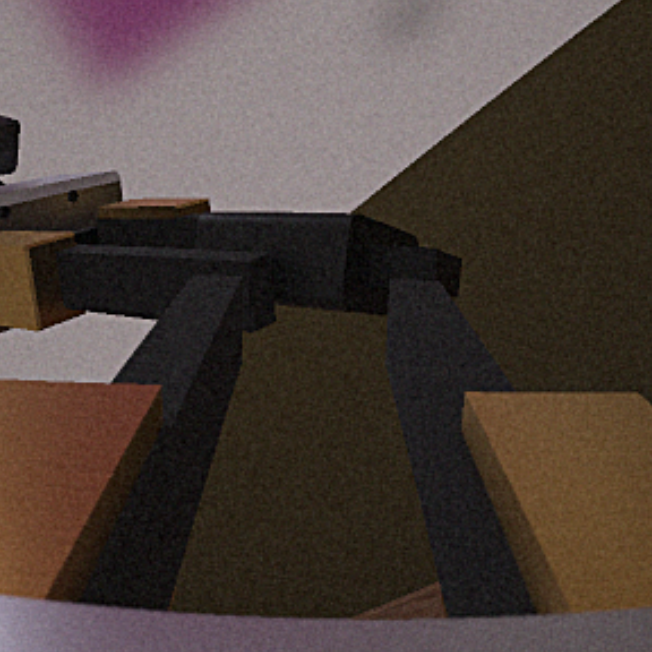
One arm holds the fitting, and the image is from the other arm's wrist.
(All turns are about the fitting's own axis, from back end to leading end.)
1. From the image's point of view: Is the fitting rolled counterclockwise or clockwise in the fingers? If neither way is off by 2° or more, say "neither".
Clockwise

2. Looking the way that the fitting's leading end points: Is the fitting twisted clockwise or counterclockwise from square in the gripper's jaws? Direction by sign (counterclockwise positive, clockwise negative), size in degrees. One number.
+20

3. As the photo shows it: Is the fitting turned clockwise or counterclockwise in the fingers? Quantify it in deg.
20° clockwise
